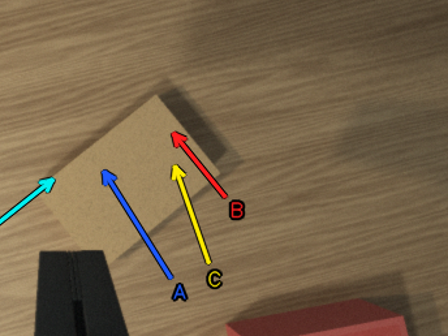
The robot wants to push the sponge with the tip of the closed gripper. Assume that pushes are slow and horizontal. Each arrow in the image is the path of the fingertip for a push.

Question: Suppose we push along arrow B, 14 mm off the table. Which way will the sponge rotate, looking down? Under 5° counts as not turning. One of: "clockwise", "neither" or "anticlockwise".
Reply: anticlockwise
